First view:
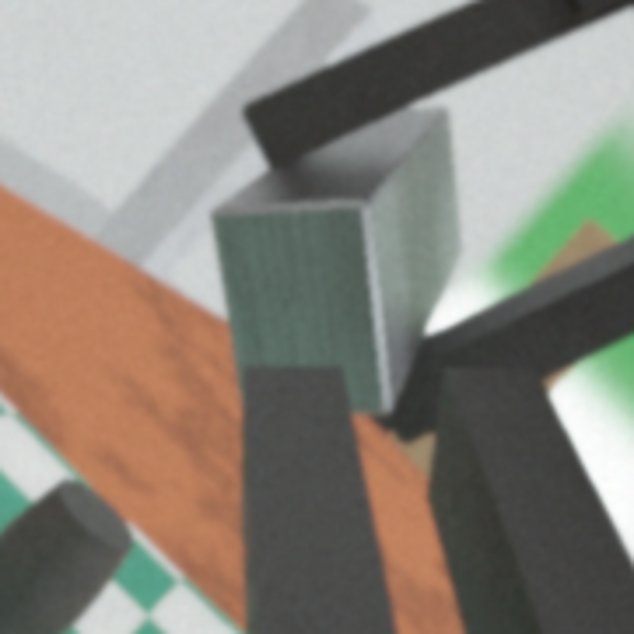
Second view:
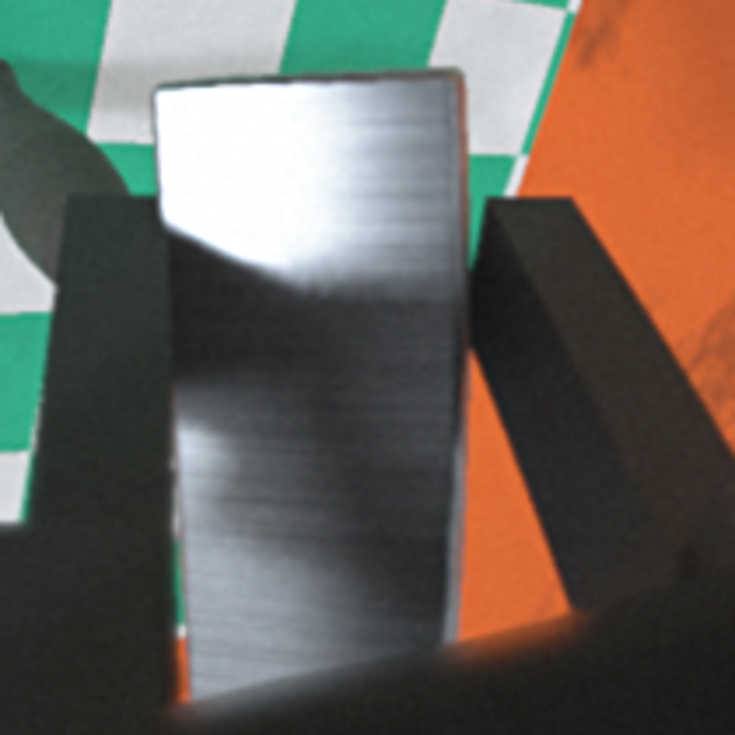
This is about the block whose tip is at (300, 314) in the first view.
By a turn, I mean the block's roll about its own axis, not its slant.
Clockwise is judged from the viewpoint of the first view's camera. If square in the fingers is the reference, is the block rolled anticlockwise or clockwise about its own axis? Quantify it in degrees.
Clockwise, 20°
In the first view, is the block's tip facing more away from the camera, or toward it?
Toward
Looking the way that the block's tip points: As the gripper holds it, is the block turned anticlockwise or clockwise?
Anticlockwise
